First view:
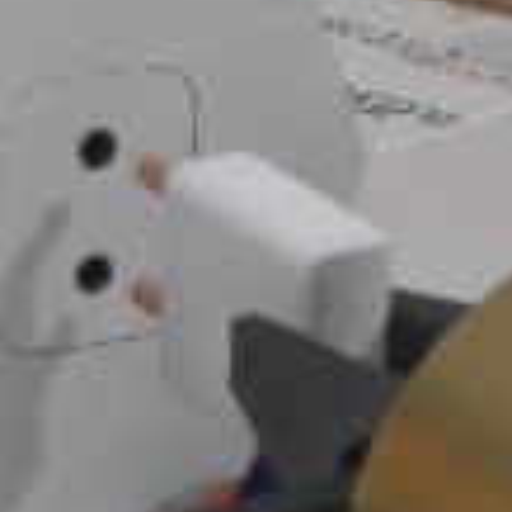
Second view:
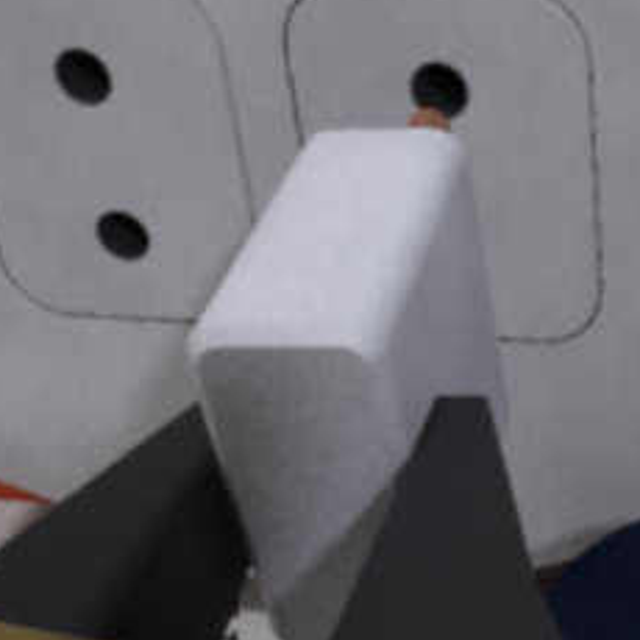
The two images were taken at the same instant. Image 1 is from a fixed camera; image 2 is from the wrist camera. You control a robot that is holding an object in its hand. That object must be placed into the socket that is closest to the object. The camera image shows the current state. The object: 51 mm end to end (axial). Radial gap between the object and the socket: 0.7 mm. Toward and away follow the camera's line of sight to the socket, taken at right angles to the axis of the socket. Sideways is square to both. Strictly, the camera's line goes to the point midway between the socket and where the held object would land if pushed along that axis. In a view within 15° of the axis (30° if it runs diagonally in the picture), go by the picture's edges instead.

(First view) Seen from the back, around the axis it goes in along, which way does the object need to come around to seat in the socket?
Clockwise

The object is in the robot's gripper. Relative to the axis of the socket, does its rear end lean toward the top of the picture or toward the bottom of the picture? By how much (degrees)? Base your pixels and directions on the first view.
1° down

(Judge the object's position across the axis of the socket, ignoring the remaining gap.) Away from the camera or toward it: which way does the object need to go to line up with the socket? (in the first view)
toward

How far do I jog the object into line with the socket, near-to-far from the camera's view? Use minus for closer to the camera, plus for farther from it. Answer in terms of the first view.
-2 mm

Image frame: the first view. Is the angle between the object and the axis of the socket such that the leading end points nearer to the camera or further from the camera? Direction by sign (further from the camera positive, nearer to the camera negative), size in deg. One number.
-5

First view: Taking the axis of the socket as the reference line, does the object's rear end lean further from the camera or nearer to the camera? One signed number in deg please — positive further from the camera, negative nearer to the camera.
5
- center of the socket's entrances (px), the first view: [96, 212]
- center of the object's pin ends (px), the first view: [141, 229]
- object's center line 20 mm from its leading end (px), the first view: [218, 277]
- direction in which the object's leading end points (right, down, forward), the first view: [-0.54, -0.39, 0.75]
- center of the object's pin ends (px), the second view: [445, 211]
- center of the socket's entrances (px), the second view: [448, 174]
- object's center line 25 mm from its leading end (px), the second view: [393, 338]
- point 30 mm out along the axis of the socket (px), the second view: [368, 301]
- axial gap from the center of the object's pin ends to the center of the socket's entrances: 10 mm
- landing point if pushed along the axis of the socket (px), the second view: [467, 174]
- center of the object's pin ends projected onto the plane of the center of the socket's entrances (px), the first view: [109, 209]
